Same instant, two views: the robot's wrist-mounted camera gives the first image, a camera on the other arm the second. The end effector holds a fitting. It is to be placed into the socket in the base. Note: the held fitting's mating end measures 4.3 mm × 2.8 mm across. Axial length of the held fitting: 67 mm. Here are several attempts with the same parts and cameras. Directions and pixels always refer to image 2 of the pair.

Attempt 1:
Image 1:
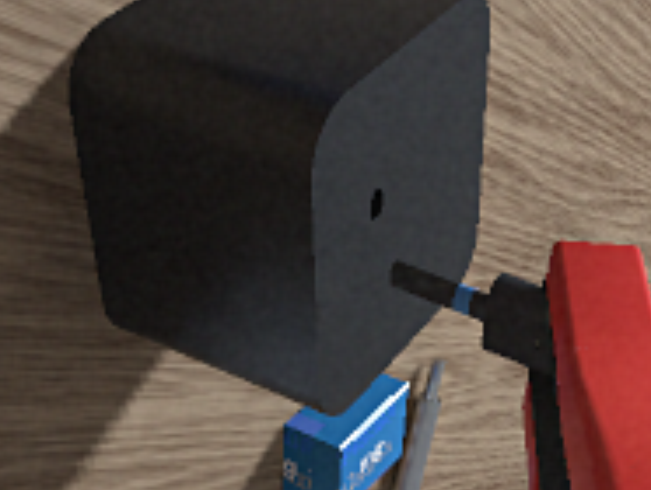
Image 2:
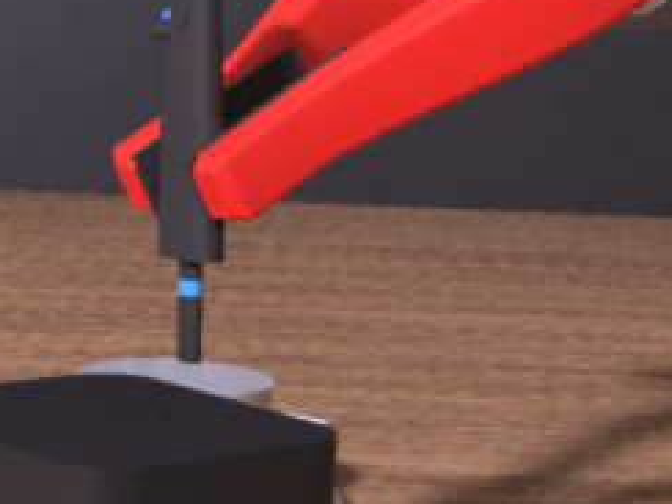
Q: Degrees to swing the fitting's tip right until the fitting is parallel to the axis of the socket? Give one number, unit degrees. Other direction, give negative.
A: -1
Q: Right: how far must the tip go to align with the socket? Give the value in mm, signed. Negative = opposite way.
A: -1
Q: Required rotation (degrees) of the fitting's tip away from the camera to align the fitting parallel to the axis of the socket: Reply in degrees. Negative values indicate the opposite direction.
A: +2
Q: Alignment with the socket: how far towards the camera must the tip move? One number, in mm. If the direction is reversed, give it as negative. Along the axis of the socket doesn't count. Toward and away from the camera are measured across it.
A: +8
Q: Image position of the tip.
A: (189, 361)
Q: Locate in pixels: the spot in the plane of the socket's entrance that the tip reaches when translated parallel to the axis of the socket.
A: (187, 406)

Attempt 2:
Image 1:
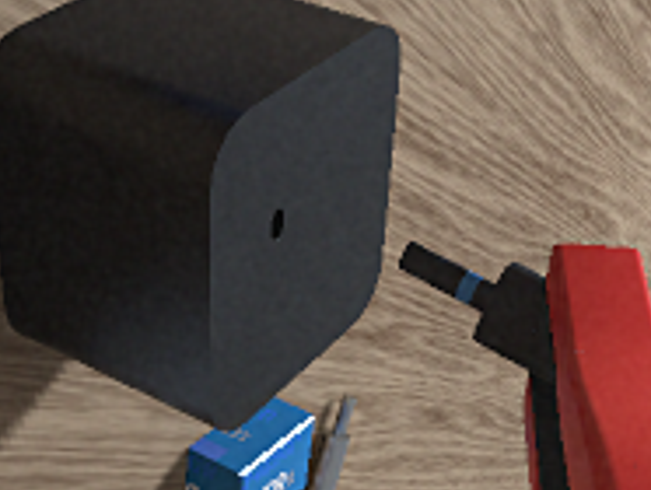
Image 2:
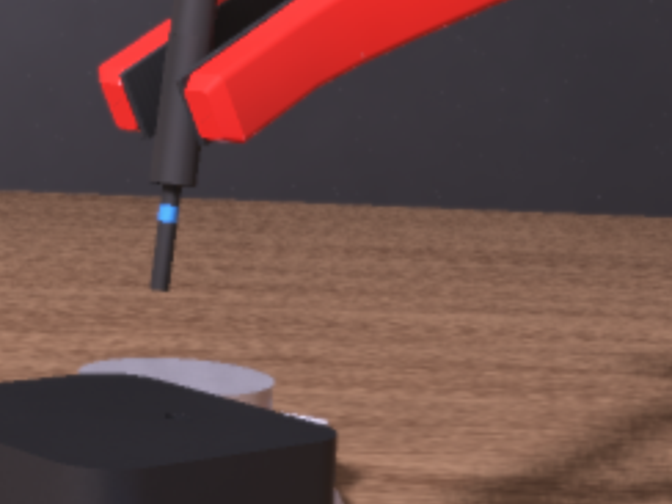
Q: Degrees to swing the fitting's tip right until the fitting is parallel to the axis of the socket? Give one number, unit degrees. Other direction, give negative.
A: +5
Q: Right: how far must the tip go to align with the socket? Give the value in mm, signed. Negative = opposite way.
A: +4
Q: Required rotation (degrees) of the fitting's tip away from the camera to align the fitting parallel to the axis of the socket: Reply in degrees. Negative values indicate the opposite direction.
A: +7
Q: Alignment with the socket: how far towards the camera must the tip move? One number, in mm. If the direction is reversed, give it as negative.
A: -3
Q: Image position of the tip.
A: (159, 290)
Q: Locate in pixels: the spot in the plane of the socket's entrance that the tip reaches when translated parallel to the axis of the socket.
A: (153, 419)

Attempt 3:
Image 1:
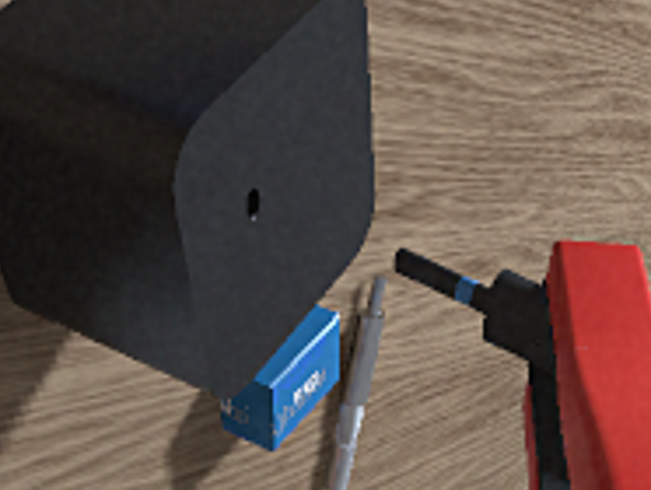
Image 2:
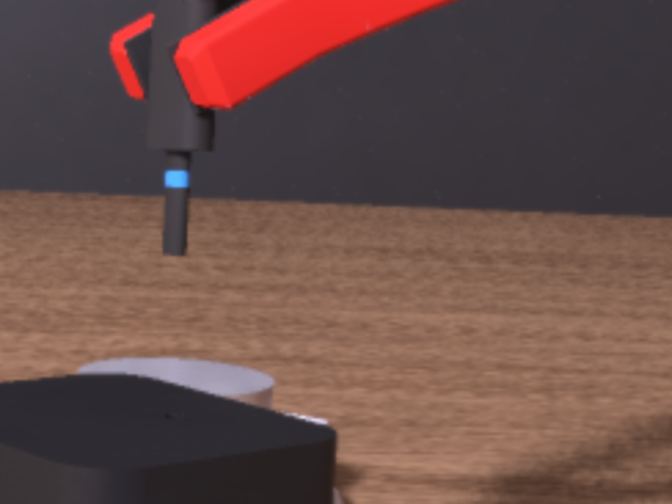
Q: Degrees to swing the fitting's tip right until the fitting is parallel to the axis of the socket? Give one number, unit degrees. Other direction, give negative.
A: 0
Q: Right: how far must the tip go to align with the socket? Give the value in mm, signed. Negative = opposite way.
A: +2
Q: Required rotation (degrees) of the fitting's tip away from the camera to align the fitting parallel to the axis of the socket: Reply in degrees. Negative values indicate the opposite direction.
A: +4
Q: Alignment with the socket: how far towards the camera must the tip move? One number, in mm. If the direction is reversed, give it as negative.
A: 0
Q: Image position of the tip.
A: (174, 255)
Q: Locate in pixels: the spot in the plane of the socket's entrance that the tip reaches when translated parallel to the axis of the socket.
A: (167, 415)

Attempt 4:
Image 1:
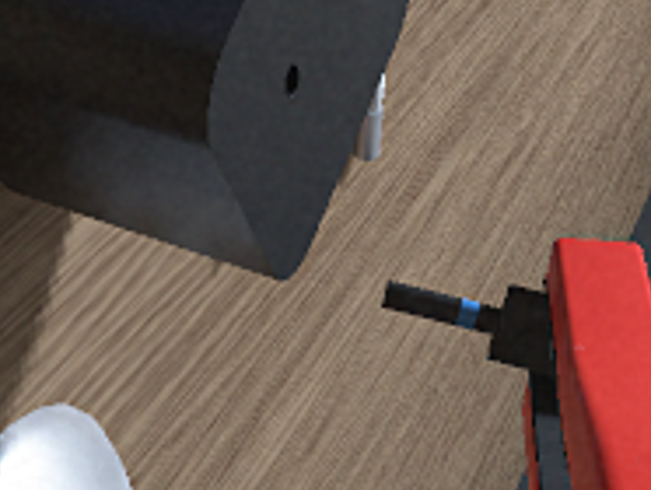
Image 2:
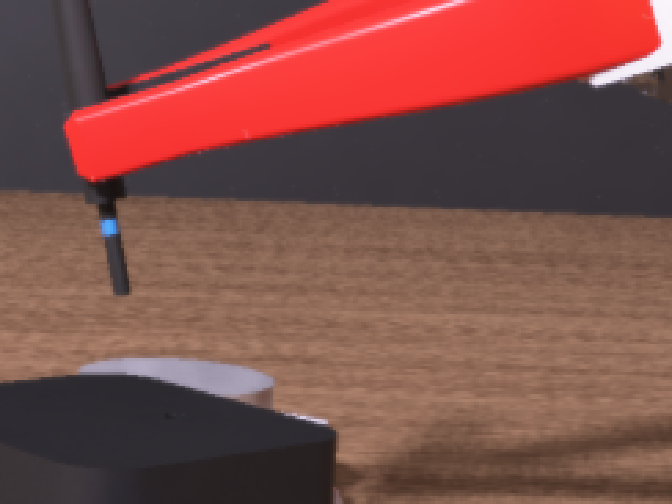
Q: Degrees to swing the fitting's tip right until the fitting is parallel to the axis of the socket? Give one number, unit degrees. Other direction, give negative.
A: -13
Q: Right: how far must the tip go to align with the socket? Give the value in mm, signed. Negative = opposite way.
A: +9
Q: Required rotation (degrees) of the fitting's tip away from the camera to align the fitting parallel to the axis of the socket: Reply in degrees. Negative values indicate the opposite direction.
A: +3
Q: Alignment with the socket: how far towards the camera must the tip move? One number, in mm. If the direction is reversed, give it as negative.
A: +29
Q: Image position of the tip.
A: (122, 294)
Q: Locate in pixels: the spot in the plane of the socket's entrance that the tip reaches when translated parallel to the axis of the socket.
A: (119, 375)

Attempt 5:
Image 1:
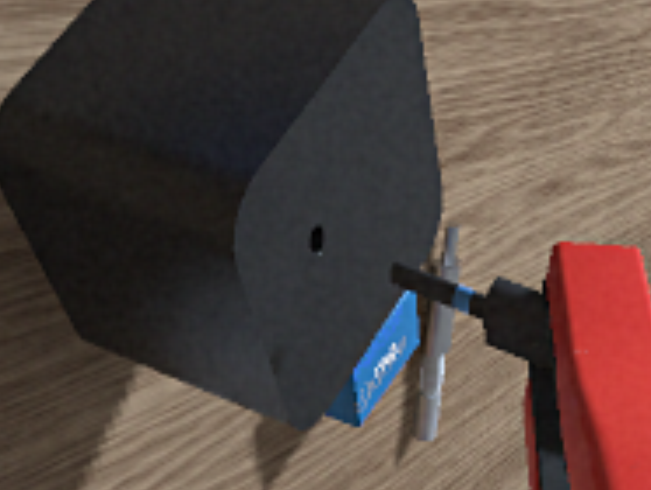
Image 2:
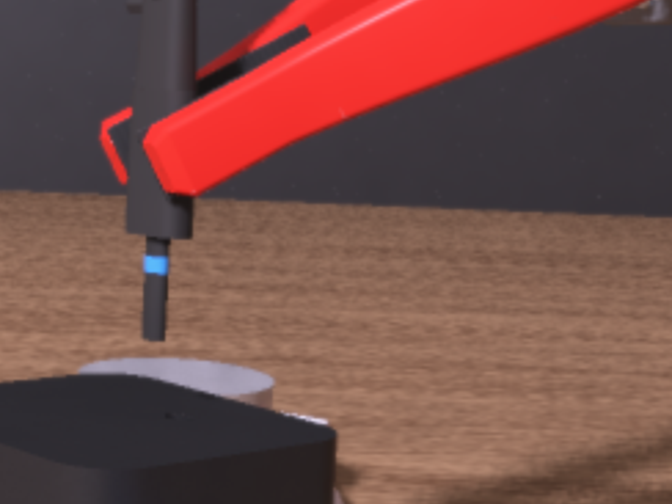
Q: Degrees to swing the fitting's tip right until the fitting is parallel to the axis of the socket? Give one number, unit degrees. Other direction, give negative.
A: 0
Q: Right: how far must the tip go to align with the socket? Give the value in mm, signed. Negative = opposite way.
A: +4
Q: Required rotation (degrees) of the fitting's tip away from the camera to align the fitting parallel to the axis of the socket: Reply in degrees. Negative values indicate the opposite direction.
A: +2
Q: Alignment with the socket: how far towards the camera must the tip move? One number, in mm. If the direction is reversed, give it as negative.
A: +2
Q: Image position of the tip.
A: (153, 340)
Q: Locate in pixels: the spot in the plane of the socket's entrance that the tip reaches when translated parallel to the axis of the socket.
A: (150, 412)
